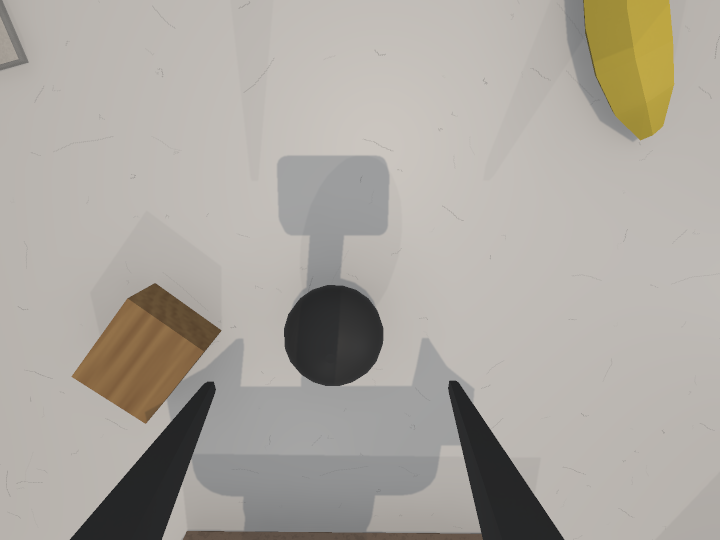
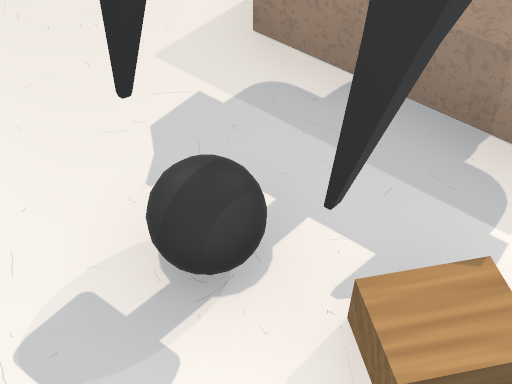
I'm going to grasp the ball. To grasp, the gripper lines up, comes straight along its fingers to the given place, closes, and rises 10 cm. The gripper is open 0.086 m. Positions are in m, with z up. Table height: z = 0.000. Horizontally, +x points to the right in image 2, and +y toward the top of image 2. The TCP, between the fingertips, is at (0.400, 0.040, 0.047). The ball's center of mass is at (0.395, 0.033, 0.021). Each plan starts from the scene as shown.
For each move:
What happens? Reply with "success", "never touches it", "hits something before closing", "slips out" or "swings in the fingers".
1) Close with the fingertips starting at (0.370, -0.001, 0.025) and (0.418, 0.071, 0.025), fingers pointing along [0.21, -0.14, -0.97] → success
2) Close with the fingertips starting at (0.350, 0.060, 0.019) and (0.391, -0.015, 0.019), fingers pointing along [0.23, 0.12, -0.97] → never touches it
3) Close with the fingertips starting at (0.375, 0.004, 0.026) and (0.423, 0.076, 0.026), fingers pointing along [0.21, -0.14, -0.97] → success
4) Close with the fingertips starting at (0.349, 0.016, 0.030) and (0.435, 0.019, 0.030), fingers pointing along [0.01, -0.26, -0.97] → slips out
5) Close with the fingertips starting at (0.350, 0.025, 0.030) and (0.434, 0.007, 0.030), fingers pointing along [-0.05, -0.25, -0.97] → slips out
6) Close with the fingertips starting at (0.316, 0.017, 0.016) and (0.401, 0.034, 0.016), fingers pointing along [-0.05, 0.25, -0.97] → hits something before closing
